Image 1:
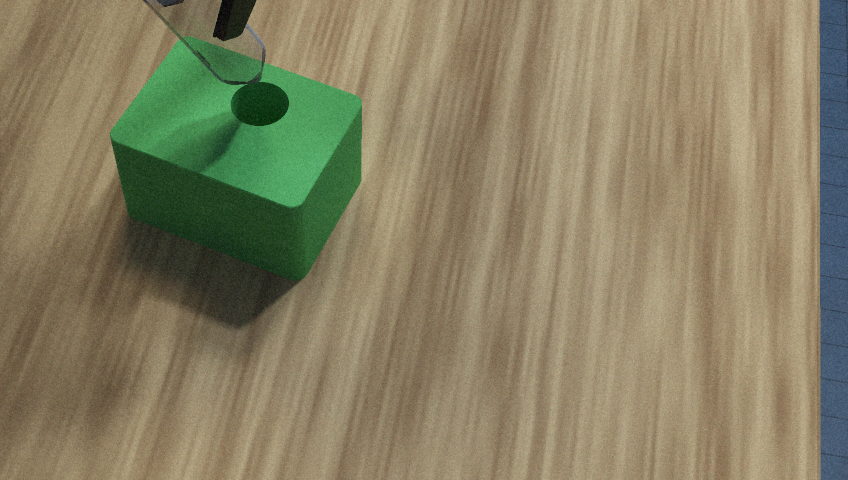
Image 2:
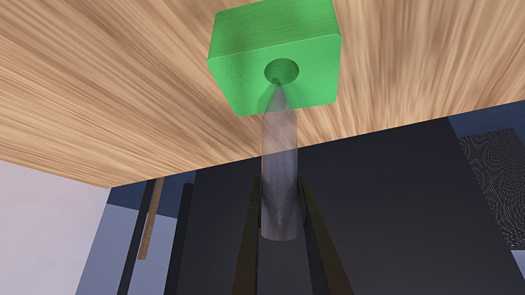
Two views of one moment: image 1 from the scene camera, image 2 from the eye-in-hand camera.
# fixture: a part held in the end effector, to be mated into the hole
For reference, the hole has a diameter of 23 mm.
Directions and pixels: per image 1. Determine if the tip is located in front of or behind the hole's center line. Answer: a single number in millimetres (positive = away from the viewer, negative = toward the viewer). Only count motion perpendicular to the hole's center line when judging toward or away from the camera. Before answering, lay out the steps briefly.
Image 1: tip at (255,76), hole at (259,103)
Image 2: tip at (279,88), hole at (281,72)
Let g be the gap along the axis, d the offset away from image 1's camera, and s the offset to the right in image 1
s ≈ -1.0 mm
In image 1 it looks 10.4 mm out along the axis: 0.66 g + 0.75 d = 10.4
In image 2 it looks 9.3 mm out along the axis: 0.69 g - 0.57 d - 0.45 s = 9.3
Solving: g = 14.1 mm, d = 1.5 mm
=> 1.5

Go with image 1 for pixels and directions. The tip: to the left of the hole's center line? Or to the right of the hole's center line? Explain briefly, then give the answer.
Tip at (255,76), hole at (259,103)
Gap along the axis ≈ 14.1 mm
Pushed straight in, it lands at (257,101)
Its miss has a component of 2.5 px to the left
Scale that way ≈ 2.55 px/mm
Offset = 2.5 / 2.55 = 1.0 mm
=> left

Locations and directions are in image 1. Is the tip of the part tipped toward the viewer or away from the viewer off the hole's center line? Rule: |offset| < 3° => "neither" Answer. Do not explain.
away

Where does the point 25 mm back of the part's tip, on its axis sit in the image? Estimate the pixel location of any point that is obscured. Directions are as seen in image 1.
(232,51)

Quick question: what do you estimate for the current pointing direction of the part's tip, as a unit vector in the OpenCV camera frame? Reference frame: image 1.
[0.21, 0.25, 0.94]

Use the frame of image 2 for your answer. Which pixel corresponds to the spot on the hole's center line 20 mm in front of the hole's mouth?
(282,95)

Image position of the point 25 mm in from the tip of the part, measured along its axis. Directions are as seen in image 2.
(279,127)

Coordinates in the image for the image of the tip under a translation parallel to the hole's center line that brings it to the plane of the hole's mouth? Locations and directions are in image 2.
(279,72)

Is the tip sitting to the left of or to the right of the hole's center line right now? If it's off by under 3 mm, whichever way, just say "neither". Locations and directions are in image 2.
neither

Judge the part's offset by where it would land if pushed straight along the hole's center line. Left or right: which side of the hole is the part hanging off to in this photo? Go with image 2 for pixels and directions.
left
